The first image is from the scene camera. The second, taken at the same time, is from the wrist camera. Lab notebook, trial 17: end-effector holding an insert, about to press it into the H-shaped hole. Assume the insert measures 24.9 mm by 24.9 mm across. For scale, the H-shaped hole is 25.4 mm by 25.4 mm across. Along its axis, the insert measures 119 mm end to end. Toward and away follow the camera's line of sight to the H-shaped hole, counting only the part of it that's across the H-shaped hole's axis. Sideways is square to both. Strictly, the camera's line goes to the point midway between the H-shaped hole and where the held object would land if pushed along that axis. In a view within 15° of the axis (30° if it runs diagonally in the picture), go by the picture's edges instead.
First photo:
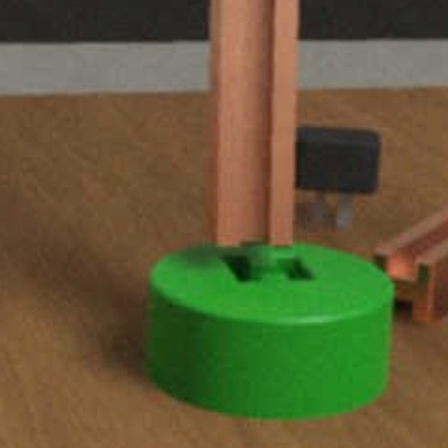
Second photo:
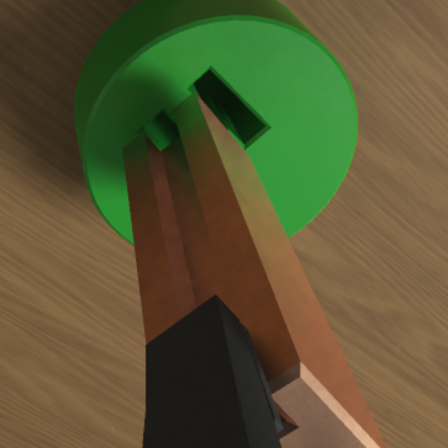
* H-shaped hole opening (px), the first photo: (268, 267)
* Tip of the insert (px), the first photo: (248, 242)
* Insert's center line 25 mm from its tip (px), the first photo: (249, 168)
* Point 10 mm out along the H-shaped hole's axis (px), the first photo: (269, 238)
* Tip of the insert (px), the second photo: (185, 151)
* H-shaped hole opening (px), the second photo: (204, 129)
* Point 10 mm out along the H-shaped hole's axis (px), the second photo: (212, 145)
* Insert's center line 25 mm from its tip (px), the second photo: (197, 189)
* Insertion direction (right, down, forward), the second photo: [-0.07, -0.53, 0.84]
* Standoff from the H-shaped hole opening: 8 mm
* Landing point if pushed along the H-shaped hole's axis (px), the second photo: (180, 138)
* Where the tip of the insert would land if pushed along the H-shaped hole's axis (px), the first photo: (247, 265)

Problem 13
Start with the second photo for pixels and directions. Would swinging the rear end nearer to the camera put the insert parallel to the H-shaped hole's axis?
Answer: No

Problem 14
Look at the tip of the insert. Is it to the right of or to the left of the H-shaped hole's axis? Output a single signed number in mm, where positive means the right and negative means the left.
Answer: -7

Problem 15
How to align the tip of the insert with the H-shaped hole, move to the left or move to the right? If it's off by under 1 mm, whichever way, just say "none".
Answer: Right

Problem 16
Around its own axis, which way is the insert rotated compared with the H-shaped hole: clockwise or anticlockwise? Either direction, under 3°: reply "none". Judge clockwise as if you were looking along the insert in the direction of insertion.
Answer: Clockwise

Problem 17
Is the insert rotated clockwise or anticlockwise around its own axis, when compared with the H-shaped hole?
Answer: Clockwise

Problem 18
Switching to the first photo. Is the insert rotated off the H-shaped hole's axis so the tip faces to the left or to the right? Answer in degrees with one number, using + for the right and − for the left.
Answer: 2

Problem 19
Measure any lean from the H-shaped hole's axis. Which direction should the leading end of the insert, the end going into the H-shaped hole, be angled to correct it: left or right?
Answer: left
